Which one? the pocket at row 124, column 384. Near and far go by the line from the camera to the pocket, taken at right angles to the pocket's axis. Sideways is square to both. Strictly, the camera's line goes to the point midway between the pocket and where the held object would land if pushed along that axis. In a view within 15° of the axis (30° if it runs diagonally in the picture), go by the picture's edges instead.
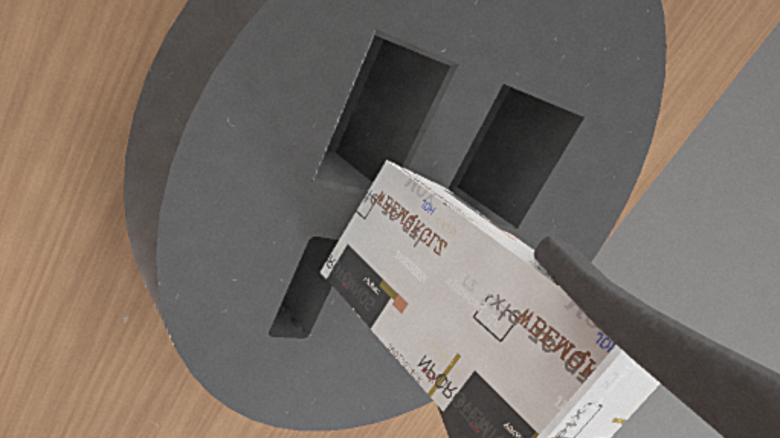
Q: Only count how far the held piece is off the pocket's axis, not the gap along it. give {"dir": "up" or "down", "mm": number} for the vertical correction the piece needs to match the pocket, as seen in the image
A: {"dir": "up", "mm": 21}

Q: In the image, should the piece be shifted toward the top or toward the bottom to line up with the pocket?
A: Toward the top

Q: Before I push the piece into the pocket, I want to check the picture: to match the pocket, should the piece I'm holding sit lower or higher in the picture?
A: higher

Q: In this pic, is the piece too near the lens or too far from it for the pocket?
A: Too far

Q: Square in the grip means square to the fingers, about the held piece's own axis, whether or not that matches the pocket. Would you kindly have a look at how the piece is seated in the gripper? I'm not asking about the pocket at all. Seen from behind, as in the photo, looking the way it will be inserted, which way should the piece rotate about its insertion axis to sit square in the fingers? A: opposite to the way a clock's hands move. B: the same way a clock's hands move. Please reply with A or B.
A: A

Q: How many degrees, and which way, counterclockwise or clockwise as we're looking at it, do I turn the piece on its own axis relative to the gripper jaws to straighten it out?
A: 8 degrees counterclockwise

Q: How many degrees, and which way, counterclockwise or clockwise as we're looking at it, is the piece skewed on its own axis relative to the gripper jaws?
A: 8 degrees clockwise

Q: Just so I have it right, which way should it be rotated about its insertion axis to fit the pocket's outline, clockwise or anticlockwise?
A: Anticlockwise
